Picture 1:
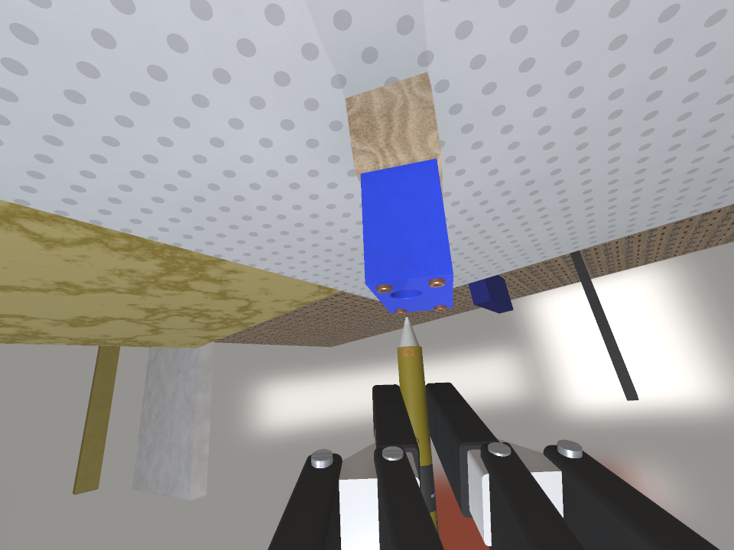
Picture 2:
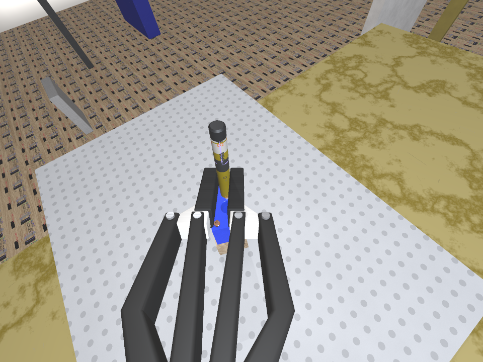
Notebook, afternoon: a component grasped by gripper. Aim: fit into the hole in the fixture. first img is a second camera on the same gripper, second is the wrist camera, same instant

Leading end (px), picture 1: [407, 317]
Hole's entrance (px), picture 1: [406, 294]
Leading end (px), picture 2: [226, 199]
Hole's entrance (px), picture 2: [227, 206]
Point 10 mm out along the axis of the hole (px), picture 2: [226, 202]
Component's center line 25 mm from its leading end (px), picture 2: [225, 184]
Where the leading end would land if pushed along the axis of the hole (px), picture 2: [227, 203]
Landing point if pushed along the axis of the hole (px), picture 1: [405, 297]
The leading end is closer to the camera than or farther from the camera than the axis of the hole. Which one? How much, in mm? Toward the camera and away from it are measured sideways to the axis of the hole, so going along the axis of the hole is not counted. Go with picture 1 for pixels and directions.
3.8 mm farther
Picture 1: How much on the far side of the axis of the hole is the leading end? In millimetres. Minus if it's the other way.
+3.8
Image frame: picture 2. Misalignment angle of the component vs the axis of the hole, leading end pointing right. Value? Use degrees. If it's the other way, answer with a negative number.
-0.4
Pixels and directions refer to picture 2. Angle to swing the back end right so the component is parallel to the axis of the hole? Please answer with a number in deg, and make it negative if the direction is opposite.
-0.4
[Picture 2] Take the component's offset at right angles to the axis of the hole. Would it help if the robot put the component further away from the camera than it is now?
No
